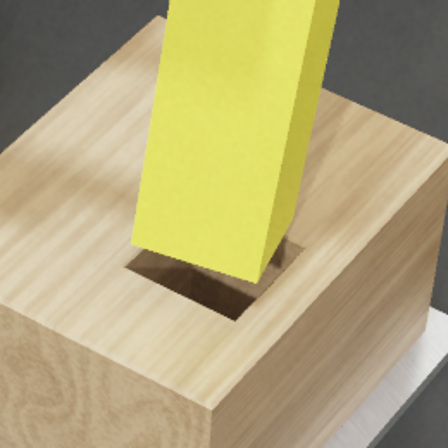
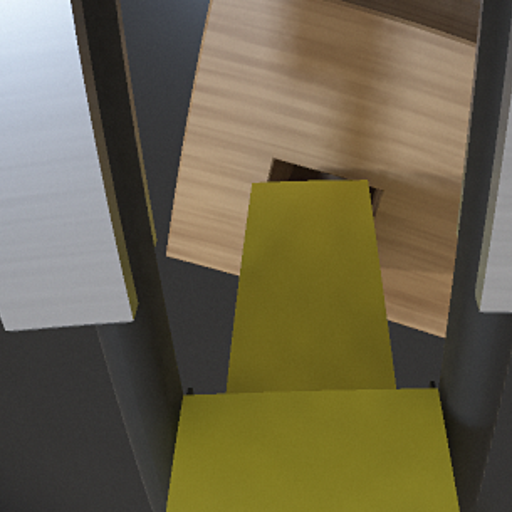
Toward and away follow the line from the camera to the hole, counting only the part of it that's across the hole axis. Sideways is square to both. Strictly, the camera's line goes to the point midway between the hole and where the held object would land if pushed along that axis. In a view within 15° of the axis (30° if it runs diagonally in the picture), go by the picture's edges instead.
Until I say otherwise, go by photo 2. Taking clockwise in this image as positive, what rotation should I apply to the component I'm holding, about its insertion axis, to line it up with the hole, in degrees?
+14.8°
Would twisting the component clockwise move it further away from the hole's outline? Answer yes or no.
No
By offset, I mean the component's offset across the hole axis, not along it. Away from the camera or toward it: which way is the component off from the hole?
toward
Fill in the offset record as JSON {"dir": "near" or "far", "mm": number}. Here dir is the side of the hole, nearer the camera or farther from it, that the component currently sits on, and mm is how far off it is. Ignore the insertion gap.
{"dir": "near", "mm": 1}
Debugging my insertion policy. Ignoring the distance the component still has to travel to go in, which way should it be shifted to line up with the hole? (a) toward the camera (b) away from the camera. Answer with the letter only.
b
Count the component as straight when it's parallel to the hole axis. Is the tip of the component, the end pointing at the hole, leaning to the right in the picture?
No
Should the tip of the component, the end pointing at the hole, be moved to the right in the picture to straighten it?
Yes
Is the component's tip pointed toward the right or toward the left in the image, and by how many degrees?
Toward the left, 10.7°
